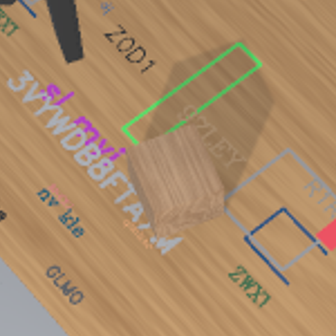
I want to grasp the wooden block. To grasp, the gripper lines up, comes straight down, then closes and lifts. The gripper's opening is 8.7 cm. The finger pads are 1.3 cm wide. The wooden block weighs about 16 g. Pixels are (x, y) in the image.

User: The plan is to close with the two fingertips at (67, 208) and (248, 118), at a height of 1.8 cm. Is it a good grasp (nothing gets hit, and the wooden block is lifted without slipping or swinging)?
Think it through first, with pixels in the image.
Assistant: Way in: clear.
The fingers overlap it by 0.8 cm from their tips.
Width at the pads: 3.1 cm
Once gripped, the pads press on it head-on.
Weight: about 16 g
Center of mass: (175, 181), 1.0 cm horizontally from the middle of where it's gripped
The pads can hold that.
Answer: Yes
